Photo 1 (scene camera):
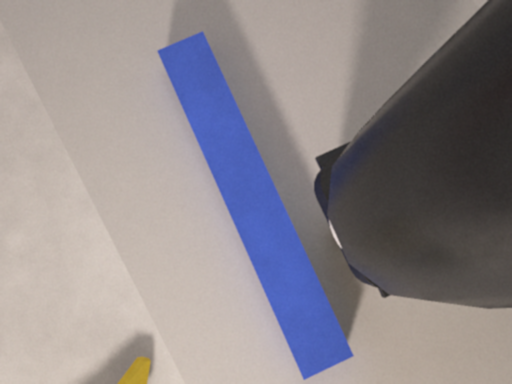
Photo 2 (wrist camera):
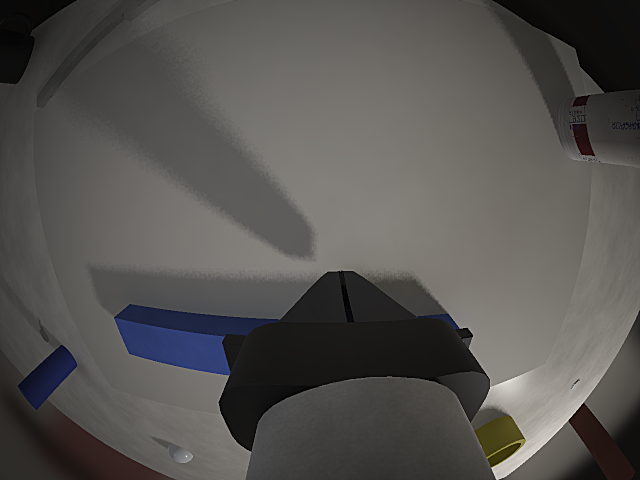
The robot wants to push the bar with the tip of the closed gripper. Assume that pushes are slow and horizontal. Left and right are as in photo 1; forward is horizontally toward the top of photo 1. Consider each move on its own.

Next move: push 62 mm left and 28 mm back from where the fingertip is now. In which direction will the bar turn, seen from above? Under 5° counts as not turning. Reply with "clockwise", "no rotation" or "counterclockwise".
clockwise

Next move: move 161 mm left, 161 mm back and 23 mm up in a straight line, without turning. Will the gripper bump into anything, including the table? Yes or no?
Yes

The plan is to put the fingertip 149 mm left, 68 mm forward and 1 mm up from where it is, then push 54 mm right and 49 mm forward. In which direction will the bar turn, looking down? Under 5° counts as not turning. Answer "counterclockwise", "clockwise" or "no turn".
clockwise
